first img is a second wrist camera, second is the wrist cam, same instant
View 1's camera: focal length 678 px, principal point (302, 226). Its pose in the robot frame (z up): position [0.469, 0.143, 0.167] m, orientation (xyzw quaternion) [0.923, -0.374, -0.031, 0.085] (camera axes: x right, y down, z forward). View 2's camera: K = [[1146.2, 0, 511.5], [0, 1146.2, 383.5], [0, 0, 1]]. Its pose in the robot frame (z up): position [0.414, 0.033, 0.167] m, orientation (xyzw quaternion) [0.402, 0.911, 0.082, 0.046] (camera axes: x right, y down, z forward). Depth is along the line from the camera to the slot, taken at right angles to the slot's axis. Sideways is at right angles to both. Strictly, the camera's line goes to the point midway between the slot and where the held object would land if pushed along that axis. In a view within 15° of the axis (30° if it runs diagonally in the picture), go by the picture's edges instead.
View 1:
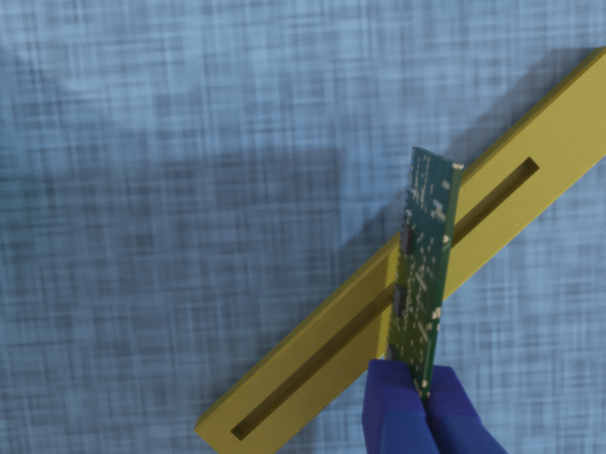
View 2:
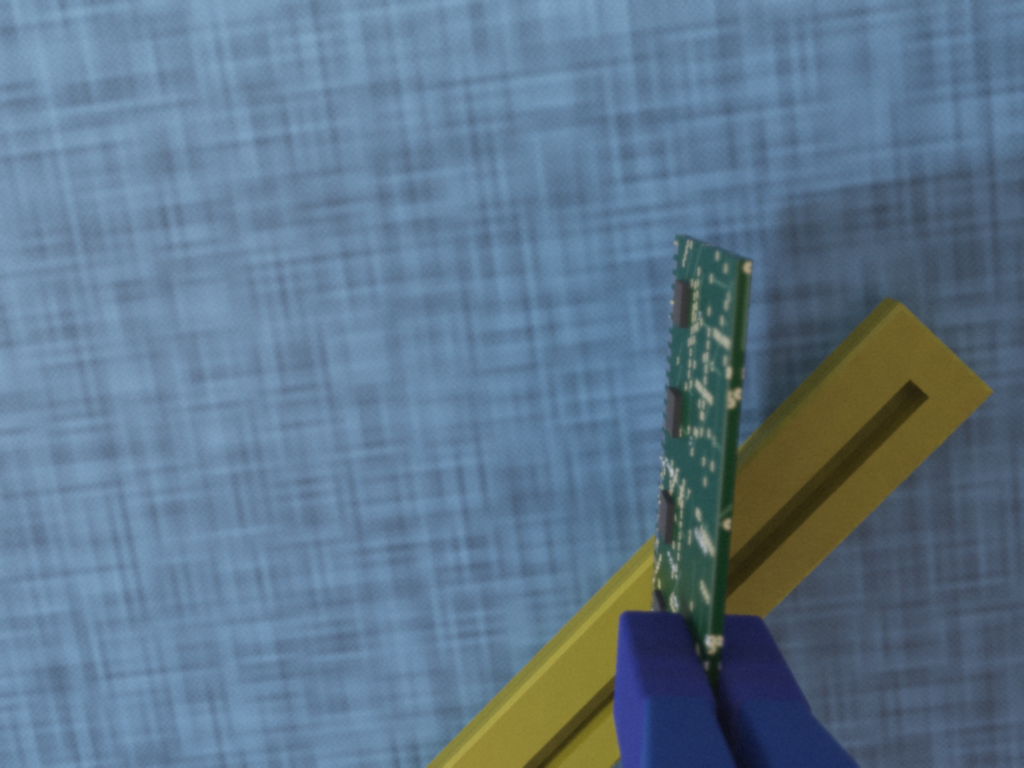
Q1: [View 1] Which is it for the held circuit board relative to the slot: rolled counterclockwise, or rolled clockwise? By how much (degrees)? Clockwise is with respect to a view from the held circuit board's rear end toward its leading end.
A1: counterclockwise, 39.9°
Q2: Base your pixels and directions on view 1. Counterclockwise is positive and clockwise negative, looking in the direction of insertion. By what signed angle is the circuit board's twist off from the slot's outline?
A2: +39.9°
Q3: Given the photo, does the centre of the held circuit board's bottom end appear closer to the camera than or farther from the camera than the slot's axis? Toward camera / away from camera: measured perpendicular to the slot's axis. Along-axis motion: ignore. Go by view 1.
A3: farther
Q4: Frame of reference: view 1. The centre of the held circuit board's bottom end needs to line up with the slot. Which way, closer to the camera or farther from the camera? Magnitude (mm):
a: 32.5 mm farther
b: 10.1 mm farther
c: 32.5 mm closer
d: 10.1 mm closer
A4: d
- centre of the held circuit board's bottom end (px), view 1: (388, 345)
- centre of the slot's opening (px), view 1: (379, 304)
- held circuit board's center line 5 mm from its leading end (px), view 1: (391, 352)
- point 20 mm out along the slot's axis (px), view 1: (390, 331)
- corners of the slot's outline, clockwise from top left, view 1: (231, 430), (528, 157), (538, 169), (241, 440)
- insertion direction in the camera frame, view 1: [-0.01, -0.18, 0.98]
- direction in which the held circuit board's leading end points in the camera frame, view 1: [0.01, -0.18, 0.98]
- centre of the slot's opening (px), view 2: (674, 633)
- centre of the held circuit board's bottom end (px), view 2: (657, 574)
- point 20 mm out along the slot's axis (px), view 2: (693, 694)
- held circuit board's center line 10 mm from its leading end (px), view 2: (666, 599)
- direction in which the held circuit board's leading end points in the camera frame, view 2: [0.01, -0.18, 0.98]
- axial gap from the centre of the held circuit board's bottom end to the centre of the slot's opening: 1.7 mm
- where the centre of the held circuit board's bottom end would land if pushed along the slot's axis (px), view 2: (656, 569)
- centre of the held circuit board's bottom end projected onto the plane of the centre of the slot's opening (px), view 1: (387, 343)
